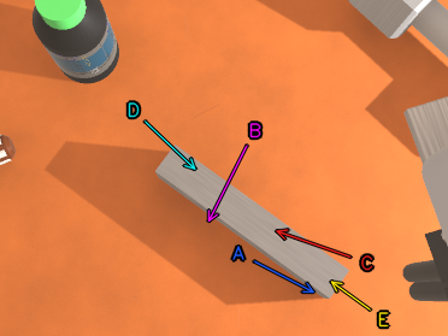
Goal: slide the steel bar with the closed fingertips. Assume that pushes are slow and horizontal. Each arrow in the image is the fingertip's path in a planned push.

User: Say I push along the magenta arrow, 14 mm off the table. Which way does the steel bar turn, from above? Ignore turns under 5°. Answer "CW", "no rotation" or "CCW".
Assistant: CCW
